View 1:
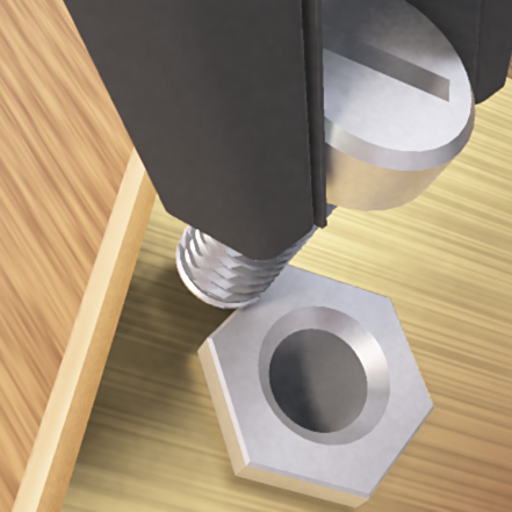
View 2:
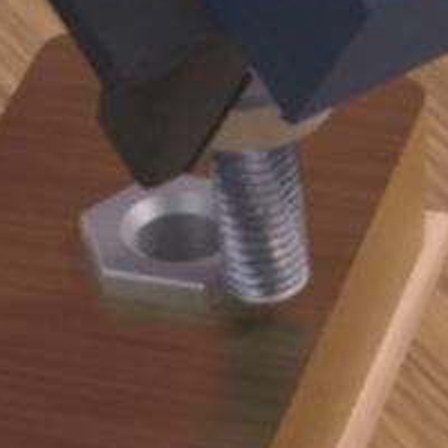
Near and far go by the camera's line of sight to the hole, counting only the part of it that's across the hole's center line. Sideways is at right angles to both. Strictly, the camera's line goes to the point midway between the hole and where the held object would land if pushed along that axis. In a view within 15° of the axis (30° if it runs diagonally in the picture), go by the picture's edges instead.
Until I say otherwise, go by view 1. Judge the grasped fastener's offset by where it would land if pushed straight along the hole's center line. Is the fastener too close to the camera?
No.
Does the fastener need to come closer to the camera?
Yes.
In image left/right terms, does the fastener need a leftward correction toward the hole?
No
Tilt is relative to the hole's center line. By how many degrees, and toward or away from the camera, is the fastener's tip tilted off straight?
5 degrees, toward the camera.
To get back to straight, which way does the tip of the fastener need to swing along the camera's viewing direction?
Away from the camera
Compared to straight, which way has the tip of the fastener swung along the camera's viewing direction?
Toward the camera
